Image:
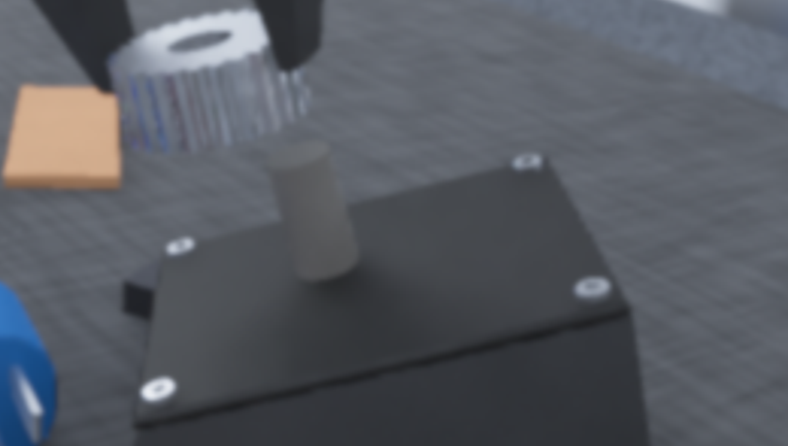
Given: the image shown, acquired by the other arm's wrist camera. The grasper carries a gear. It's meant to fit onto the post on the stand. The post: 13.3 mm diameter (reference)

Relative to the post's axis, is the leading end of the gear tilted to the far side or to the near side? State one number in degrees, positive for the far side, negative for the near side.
+2

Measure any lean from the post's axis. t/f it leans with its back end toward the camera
true

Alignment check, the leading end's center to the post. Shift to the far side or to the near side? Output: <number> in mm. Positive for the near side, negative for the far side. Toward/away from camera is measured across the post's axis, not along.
+7.5

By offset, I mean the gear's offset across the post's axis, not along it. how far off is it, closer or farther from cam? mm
farther, 7.5 mm

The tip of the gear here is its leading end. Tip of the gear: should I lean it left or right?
Right.

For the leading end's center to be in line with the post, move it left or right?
right
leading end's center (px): (217, 117)
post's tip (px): (296, 154)
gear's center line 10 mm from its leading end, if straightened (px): (203, 71)
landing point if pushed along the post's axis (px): (230, 161)
